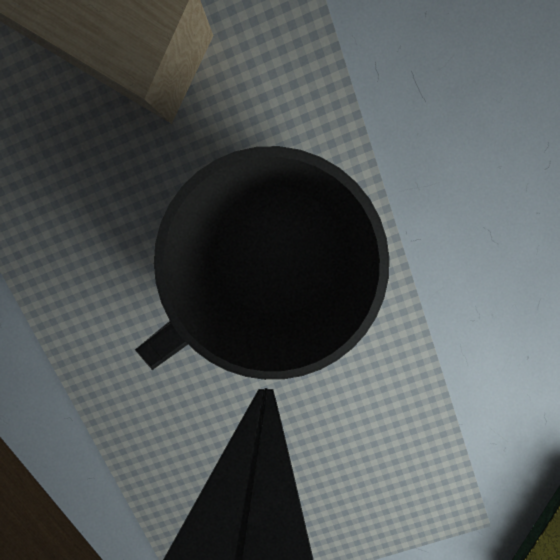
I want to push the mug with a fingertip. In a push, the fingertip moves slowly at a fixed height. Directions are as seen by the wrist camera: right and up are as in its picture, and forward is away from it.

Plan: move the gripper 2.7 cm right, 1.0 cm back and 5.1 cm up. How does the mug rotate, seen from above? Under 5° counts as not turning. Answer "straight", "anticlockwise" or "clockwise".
anticlockwise

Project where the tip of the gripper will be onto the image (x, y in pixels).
(322, 295)

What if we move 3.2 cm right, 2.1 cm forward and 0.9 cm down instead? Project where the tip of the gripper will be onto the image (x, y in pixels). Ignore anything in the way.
(323, 399)

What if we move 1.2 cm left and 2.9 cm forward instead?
(248, 378)

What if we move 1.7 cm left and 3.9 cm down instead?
(231, 477)
